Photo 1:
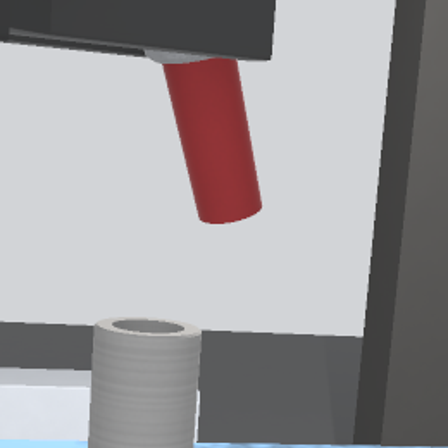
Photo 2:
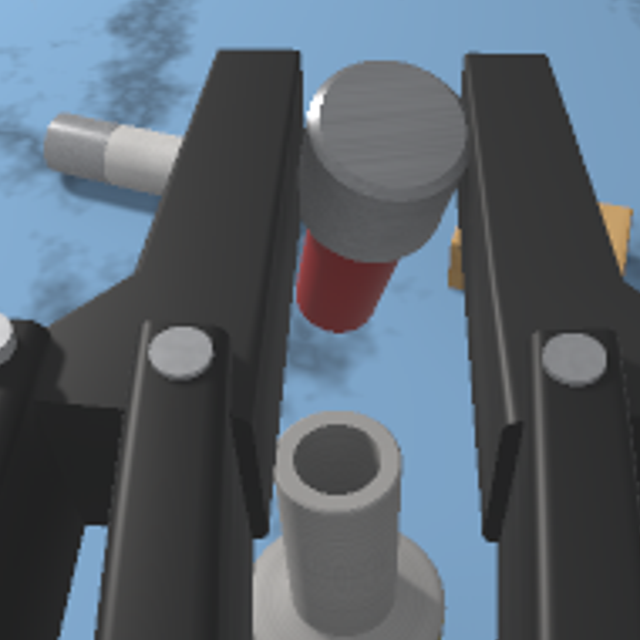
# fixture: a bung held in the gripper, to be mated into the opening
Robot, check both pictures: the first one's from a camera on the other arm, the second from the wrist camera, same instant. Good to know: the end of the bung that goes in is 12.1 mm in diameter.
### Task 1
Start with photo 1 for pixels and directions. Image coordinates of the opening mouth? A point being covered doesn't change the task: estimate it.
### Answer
[148, 326]

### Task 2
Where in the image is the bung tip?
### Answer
[230, 211]

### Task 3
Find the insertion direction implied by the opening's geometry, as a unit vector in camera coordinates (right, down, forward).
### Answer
[-0.09, 0.98, 0.20]

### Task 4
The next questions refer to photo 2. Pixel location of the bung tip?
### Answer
[336, 294]

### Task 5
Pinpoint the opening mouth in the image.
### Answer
[337, 458]

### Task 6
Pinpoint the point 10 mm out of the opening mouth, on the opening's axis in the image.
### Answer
[335, 419]

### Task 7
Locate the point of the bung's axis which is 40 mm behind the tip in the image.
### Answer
[385, 145]

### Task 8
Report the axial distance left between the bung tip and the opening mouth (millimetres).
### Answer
20.5 mm

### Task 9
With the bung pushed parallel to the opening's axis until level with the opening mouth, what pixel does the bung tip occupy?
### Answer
[339, 385]

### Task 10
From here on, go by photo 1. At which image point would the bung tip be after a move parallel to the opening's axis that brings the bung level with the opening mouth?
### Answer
[222, 326]

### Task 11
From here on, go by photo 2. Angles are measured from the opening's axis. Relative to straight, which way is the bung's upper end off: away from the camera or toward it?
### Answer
Its upper end is off toward the camera.

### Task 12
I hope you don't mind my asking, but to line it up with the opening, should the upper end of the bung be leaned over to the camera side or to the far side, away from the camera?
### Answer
Far side

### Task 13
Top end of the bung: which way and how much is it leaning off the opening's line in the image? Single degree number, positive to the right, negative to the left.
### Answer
8°

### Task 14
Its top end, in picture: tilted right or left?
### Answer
right

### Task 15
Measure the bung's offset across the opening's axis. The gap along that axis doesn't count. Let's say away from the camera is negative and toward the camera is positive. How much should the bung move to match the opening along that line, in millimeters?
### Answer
+13.7 mm
